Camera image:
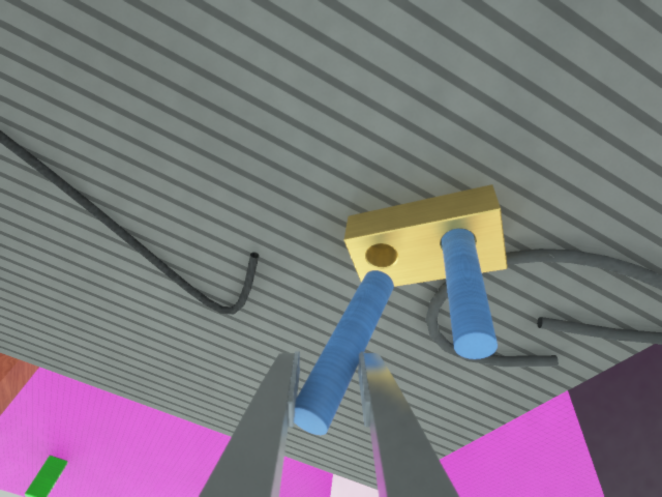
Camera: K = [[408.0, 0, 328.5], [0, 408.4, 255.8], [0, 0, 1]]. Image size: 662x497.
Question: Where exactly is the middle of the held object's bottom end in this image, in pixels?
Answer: (378, 282)
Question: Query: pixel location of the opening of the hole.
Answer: (381, 256)
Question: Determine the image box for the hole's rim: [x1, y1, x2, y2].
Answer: [366, 244, 397, 268]
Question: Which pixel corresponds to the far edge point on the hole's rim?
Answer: (380, 268)
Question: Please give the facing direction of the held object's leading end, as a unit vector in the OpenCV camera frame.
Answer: [0.41, -0.58, 0.70]
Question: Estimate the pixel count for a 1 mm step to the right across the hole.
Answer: 2.3
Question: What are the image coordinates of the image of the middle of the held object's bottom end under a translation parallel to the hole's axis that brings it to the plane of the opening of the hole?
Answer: (380, 261)
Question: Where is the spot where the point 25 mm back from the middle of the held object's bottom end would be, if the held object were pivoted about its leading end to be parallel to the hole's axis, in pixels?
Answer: (376, 327)
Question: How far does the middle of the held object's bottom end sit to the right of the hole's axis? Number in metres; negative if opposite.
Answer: -0.0004
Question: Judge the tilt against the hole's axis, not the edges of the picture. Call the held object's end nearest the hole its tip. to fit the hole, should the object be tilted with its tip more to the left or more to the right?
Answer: left
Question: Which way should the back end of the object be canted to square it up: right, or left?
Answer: It should be canted right.
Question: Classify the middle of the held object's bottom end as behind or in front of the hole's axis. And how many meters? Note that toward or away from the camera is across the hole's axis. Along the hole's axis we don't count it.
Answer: behind, 0.0031 m
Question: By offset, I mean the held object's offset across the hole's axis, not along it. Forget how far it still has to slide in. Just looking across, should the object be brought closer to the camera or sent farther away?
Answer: closer
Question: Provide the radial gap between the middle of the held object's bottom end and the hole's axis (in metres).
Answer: 0.0031 m
